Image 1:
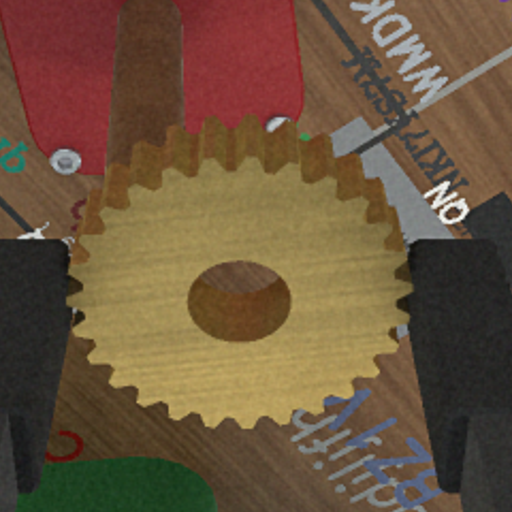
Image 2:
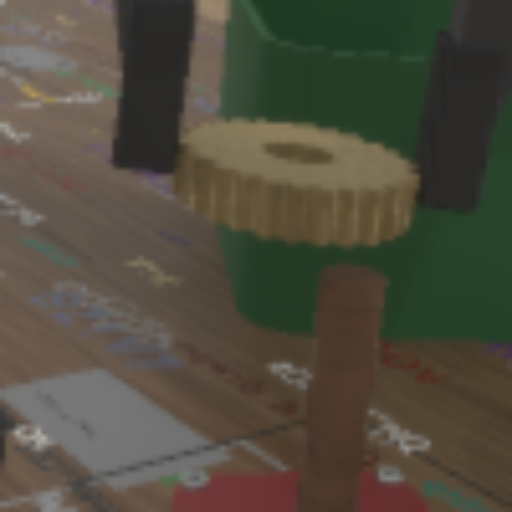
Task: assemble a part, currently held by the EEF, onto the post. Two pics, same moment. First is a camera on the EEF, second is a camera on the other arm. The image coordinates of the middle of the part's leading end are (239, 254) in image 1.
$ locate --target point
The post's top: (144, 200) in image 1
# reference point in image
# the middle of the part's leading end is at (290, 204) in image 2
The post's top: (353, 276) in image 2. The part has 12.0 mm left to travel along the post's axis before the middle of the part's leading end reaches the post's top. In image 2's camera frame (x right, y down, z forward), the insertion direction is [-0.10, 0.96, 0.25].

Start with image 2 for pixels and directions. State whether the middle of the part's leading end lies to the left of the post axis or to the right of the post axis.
left
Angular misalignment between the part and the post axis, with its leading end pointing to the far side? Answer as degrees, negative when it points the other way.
0
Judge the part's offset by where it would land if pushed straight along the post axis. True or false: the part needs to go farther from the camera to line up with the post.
True
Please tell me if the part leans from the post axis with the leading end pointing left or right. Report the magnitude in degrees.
left, 3°
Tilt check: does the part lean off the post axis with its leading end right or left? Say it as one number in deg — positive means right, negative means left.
-3
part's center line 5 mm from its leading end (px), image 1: (239, 280)
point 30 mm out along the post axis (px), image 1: (140, 358)
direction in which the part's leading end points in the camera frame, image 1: [0.00, -0.47, 0.89]
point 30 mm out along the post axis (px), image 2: (372, 106)
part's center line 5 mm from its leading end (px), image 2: (295, 176)
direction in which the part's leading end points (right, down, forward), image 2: [-0.16, 0.96, 0.25]
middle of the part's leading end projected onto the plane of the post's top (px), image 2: (284, 271)
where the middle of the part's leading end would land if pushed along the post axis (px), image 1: (234, 198)
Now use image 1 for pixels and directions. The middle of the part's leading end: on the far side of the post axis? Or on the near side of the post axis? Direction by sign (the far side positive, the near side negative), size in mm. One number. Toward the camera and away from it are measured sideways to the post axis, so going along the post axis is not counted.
0.3
